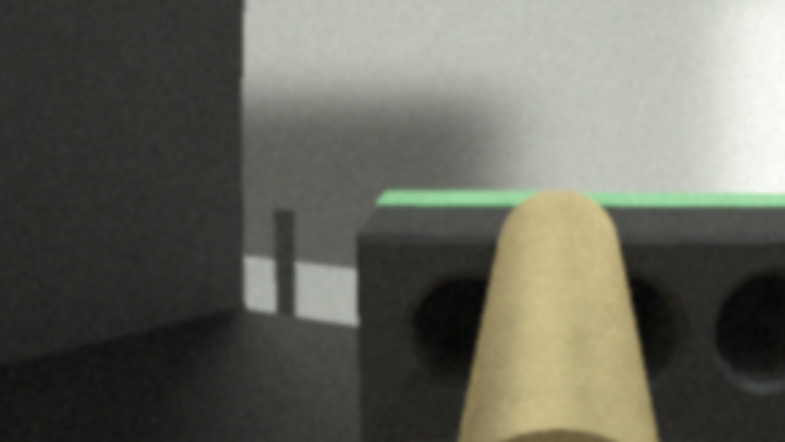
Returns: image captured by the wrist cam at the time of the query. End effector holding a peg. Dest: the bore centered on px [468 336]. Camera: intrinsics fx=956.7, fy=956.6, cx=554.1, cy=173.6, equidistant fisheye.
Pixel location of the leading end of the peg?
[558, 247]

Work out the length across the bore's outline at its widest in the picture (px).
118 px

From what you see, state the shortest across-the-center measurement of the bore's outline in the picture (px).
114 px

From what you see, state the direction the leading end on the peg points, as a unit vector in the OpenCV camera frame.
[0.00, -0.22, 0.97]

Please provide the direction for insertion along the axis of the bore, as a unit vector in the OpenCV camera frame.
[-0.10, -0.07, 0.99]

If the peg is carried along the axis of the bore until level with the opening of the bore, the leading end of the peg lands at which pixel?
[557, 245]

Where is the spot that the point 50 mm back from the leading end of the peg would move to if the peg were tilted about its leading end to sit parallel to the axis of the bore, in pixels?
[590, 291]

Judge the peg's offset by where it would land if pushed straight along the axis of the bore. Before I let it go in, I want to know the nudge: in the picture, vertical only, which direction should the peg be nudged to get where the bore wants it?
Down

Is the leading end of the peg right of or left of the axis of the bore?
right

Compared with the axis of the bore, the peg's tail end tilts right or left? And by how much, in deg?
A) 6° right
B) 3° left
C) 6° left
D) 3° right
C

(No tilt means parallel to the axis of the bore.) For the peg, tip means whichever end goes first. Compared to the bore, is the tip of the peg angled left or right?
Right.

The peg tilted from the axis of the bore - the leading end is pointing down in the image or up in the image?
up

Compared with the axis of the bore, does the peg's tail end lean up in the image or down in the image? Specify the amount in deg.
down, 9°
